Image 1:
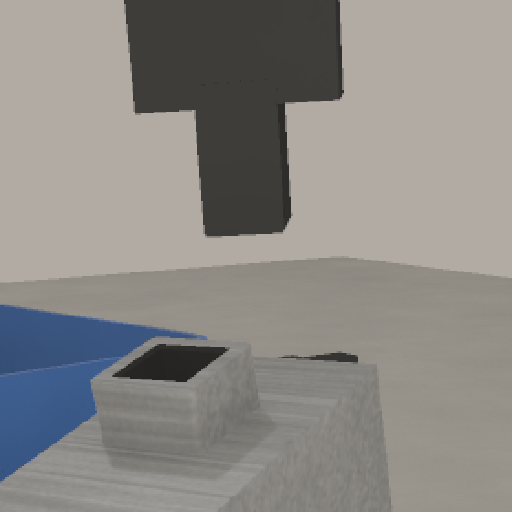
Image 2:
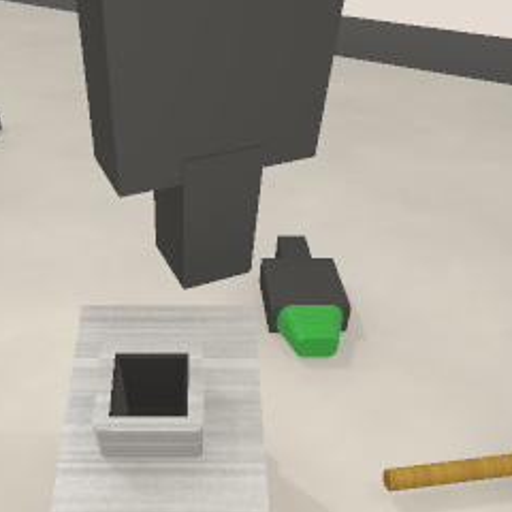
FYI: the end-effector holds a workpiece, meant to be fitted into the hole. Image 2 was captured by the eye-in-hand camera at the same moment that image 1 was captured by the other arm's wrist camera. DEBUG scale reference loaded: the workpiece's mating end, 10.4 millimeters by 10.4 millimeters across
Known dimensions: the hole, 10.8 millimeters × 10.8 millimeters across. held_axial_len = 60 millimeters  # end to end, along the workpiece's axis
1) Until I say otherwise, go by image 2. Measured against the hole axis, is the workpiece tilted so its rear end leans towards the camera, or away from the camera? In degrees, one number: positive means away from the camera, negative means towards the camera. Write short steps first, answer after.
Leading end at [202, 260]
30 mm back along its center line: [210, 33]
If it were straight, that would be at [205, 48]
The difference has a component of 17.1 px away from the camera
At about 4.82 px/mm, that's 17.1 / 4.82 = 3.5 mm
Its rear end leans asin(3.5 / 30) = 7° that way, so its leading end points towards the camera
Final answer: 7
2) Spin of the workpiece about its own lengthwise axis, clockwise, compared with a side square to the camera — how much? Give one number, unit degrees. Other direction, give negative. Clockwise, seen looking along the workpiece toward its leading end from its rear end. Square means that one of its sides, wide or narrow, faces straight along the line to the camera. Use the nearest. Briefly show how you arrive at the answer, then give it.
Across its leading end, its midline runs from [170, 268] to [233, 252]
Square to the camera, that would run from [168, 259] to [236, 261]
So it's rolled about 25° counterclockwise
Final answer: -25
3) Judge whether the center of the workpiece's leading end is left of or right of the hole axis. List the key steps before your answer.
Leading end at [202, 260], hole at [150, 383]
Gap along the axis ≈ 14.9 mm
Pushed straight in, it lands at [201, 325]
Its miss has a component of 53.3 px right
Scale that way ≈ 6.21 px/mm
Offset = 53.3 / 6.21 = 8.6 mm
Final answer: Right
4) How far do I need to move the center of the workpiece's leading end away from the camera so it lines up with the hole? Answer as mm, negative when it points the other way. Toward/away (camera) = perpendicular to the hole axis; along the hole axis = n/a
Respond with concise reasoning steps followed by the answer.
Image 2: leading end at [202, 260], hole at [150, 383]
Image 1: leading end at [249, 228], hole at [171, 362]
Let g be the gap along the axis, d the offset away from image 2's camera, and s the offset to the right in image 2
s ≈ 8.6 mm
In image 2 it looks 17.0 mm out along the axis: 0.56 g + 0.83 d - 0.07 s = 17.0
In image 1 it looks 15.7 mm out along the axis: 0.94 g + 0.29 d - 0.19 s = 15.7
Solving: g = 15.0 mm, d = 11.1 mm
Final answer: -11.1
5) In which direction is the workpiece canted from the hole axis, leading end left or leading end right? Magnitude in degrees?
1° left
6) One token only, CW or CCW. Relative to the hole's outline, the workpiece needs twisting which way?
CW
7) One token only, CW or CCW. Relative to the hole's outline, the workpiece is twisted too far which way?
CCW
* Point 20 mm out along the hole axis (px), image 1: [145, 217]
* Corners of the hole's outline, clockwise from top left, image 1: [116, 375], [159, 345], [225, 349], [183, 380]
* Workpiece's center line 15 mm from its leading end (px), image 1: [241, 112]
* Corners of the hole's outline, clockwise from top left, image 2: [118, 355], [185, 356], [184, 413], [112, 413]
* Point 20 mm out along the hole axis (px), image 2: [140, 296]
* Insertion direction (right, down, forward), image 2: [-0.01, 0.56, 0.83]
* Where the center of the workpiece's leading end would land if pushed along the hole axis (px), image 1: [264, 333]
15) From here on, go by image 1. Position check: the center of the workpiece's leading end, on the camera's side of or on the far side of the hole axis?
Far side
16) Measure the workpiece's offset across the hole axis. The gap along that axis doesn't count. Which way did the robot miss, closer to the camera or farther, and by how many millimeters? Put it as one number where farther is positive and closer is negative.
+5.3 mm
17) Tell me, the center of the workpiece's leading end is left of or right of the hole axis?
Right
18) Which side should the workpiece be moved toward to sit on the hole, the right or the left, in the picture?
left
